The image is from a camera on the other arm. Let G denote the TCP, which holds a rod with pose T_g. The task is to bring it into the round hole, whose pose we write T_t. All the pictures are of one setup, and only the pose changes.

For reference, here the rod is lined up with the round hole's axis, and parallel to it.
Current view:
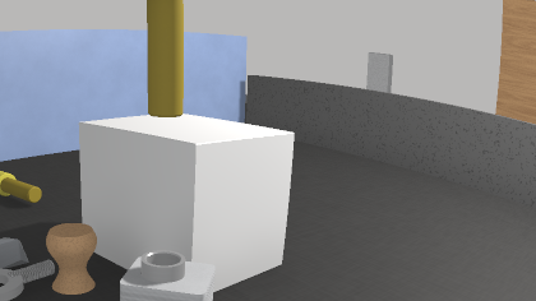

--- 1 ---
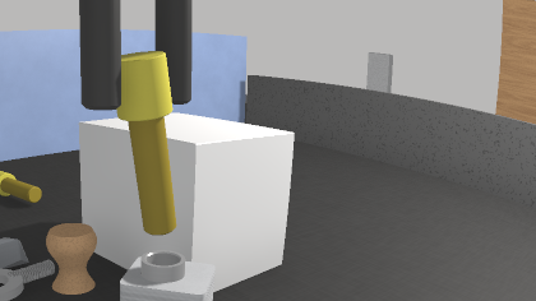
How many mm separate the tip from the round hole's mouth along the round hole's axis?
15.1 mm

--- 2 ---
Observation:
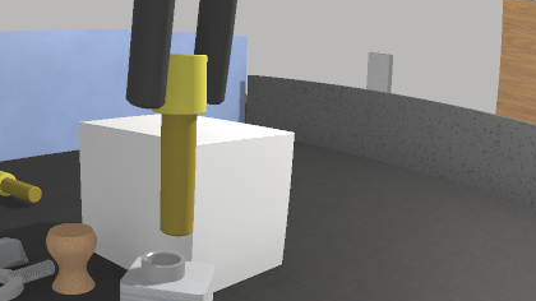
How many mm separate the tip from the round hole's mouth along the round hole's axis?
14.5 mm

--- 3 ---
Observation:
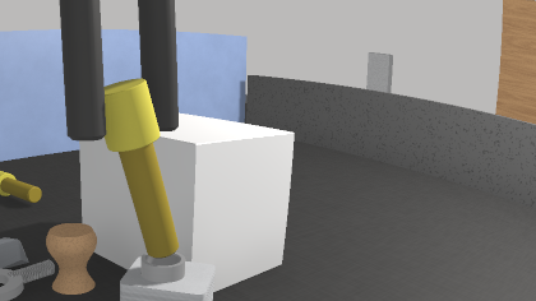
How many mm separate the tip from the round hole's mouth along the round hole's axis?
3.9 mm

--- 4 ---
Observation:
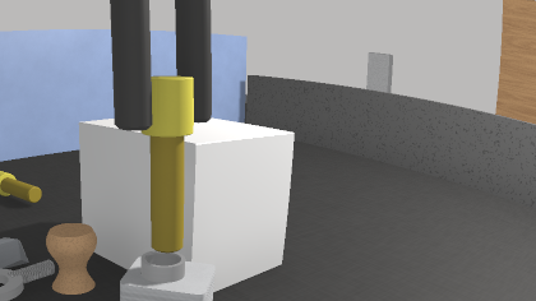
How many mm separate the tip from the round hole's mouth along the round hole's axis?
4.2 mm

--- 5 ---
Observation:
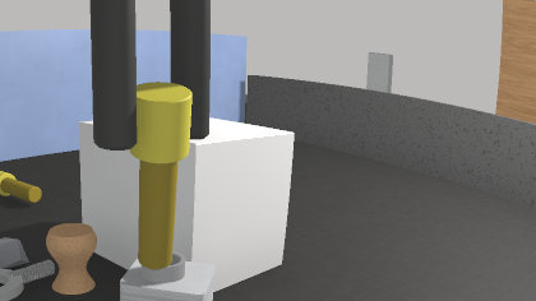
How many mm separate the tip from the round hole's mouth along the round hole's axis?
3.2 mm

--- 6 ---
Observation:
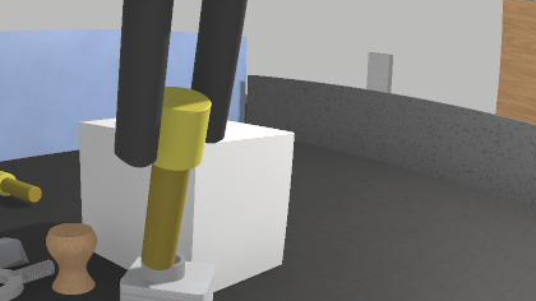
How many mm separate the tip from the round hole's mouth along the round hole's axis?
2.3 mm

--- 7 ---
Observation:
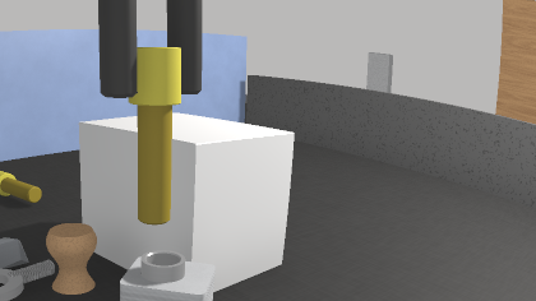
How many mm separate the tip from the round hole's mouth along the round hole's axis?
17.5 mm
